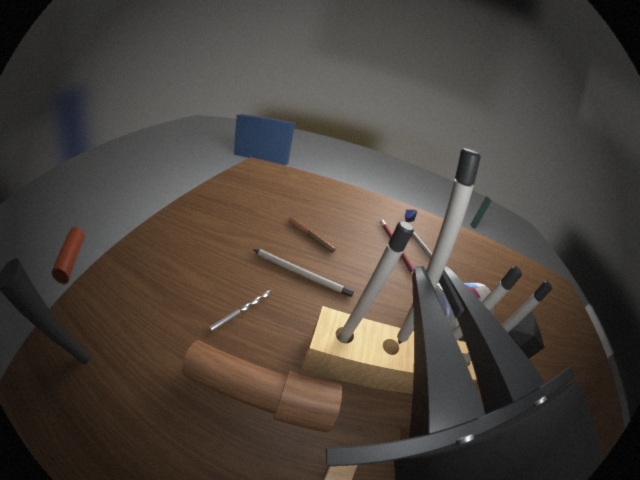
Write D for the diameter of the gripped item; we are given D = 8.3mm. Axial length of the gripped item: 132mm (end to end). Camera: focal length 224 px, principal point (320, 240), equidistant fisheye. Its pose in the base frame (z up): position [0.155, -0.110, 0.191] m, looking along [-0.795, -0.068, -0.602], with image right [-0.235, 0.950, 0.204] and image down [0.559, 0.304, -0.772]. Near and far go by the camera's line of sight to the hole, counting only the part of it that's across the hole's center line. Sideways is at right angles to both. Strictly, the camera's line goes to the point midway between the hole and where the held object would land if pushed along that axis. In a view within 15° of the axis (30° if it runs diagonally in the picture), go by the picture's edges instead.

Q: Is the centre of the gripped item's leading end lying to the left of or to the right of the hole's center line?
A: Right
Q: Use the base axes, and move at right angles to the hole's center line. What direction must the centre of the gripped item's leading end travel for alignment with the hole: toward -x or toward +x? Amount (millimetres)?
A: -x, 3 mm
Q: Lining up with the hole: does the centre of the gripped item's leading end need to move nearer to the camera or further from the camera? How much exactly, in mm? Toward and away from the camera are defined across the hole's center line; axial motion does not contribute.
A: Further, 2 mm
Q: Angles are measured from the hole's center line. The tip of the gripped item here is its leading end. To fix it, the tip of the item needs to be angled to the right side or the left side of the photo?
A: It needs to be angled to the left side.
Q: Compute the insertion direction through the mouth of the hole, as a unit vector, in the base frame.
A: [0.00, 0.00, -1.00]
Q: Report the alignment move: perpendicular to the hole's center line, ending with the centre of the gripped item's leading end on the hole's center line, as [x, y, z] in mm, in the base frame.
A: [-3.3, -0.8, 0.0]
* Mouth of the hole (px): (391, 346)
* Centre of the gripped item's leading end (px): (398, 343)
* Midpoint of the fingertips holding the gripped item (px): (429, 269)
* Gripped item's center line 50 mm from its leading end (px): (421, 300)
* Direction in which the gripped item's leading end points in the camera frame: [0.00, 0.82, 0.58]
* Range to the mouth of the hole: 18.0 cm
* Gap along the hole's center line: 12 mm
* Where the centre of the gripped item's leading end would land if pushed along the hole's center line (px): (391, 350)
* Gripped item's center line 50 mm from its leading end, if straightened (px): (437, 303)
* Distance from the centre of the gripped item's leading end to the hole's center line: 3 mm
